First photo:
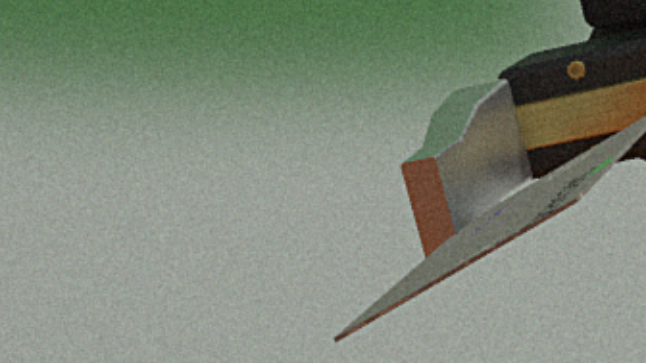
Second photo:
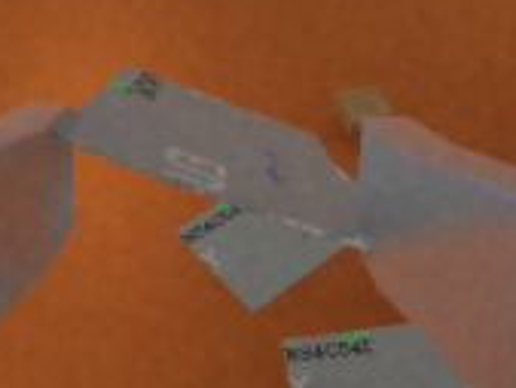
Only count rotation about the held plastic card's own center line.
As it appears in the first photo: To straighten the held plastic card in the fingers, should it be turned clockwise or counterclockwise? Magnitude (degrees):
clockwise, 18°
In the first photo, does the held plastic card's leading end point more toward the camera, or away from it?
toward
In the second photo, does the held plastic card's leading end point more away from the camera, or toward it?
away
